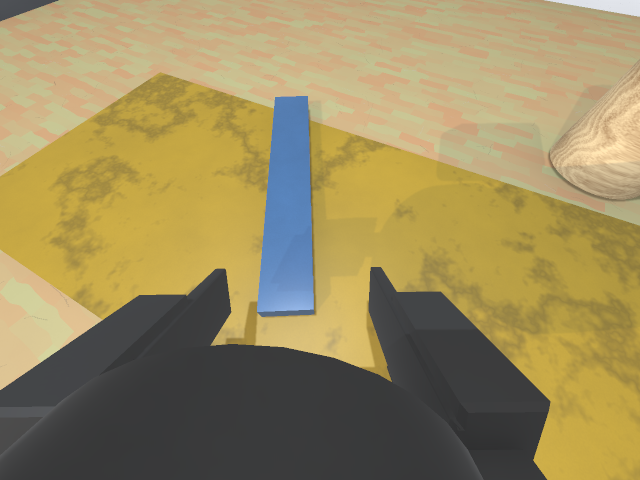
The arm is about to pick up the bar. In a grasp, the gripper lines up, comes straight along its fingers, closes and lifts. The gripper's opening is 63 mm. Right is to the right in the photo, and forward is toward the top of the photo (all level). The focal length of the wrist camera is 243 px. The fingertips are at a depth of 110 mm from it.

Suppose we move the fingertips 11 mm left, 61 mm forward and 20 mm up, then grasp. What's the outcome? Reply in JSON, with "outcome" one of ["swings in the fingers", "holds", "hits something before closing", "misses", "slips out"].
{"outcome": "misses"}

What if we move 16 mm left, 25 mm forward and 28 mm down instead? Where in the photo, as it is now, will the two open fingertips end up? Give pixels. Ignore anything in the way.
[225, 264] and [329, 263]
